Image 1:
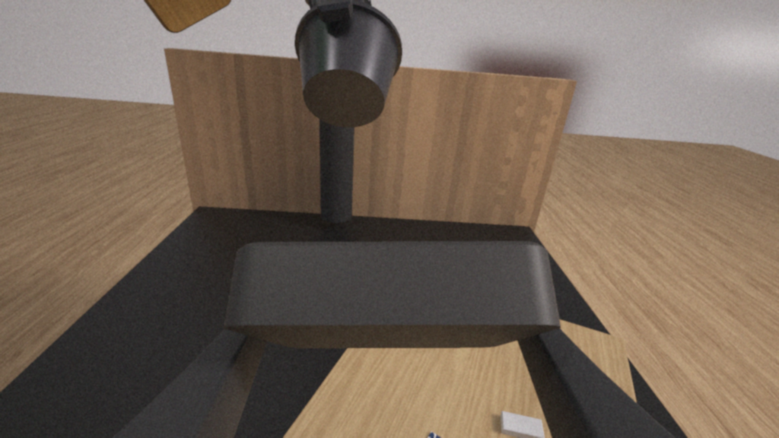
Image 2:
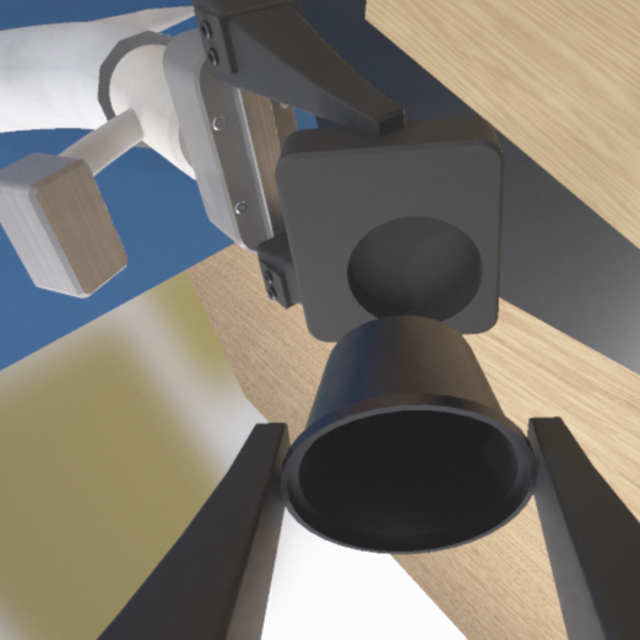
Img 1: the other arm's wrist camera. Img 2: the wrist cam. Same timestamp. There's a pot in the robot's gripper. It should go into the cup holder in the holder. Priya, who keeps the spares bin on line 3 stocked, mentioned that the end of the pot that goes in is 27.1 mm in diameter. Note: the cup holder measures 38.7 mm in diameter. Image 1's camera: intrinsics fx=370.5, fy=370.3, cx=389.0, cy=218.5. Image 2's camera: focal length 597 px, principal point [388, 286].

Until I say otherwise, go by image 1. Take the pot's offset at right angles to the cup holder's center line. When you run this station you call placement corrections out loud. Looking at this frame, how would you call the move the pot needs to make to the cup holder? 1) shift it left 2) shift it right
2
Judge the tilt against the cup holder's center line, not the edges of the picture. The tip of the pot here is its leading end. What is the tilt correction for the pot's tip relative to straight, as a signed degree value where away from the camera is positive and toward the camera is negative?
+2.2°
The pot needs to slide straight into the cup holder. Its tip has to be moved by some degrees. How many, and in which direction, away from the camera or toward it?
2.2 degrees, away from the camera.
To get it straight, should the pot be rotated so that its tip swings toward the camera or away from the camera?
Away from the camera
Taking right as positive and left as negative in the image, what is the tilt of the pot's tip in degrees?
-1.6°
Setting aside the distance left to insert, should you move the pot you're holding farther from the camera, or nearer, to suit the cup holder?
Farther
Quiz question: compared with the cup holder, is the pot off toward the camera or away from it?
Toward it
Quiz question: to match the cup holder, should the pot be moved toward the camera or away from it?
Away from it
